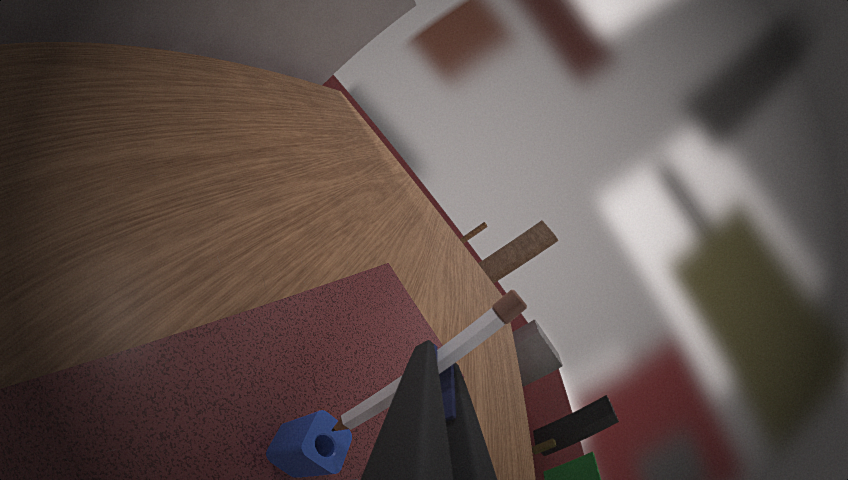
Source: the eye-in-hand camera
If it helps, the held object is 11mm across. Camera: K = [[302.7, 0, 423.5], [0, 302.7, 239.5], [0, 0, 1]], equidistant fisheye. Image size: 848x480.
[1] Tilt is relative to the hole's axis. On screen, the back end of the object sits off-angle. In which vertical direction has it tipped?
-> Up

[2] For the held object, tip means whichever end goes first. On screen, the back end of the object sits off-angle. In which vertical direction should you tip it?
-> Down

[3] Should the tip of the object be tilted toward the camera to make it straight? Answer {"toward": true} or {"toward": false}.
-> {"toward": false}

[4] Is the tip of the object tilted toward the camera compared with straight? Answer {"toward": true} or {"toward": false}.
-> {"toward": true}

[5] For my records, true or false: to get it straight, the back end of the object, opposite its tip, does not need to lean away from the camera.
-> True

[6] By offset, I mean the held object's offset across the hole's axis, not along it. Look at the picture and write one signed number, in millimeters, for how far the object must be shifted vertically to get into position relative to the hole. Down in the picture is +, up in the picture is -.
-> +7.8 mm

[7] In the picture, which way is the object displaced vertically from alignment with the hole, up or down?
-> Up

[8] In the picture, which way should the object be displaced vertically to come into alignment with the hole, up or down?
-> Down

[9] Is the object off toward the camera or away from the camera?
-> away from the camera

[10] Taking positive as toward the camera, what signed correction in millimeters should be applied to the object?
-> +1.7 mm

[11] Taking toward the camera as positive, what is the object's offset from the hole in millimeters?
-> -1.7 mm
